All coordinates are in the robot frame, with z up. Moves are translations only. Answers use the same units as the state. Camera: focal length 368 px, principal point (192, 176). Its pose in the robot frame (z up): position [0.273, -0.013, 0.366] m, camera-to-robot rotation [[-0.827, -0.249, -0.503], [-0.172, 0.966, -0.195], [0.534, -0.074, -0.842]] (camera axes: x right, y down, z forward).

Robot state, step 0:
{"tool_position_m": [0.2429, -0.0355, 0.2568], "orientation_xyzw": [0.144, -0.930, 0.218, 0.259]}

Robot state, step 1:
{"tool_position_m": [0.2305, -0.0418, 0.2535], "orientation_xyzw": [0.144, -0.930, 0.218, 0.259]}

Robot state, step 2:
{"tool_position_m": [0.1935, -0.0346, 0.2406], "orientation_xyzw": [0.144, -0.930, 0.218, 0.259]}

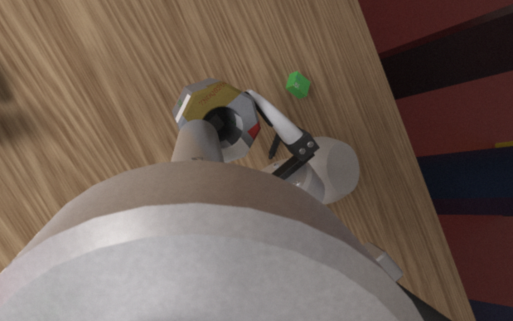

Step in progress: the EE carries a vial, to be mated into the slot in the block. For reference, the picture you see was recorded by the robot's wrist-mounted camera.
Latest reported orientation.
[0.144, -0.930, 0.218, 0.259]
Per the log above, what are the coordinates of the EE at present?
[0.1935, -0.0346, 0.2406]
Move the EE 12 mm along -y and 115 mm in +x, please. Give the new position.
[0.3085, -0.0466, 0.2406]
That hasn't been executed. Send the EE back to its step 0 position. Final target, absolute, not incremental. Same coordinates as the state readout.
[0.2429, -0.0355, 0.2568]
